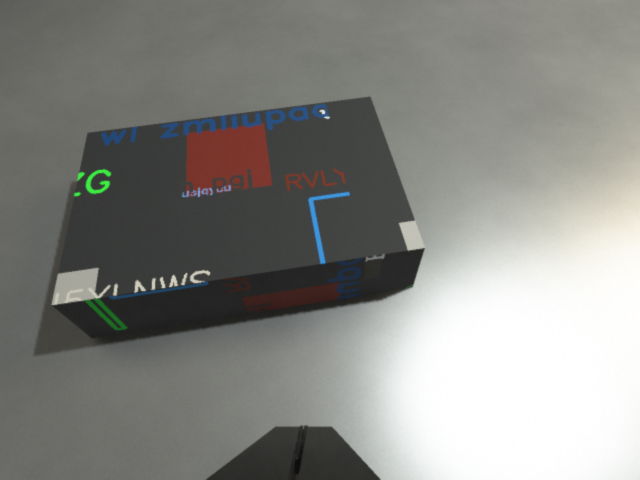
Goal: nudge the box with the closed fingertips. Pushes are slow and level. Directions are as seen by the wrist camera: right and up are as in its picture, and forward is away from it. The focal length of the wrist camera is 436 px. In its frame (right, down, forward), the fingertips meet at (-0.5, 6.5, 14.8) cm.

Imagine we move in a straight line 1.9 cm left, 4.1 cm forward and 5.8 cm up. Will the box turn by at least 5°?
No.

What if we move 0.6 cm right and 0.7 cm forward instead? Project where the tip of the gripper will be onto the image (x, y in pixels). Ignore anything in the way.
(321, 422)
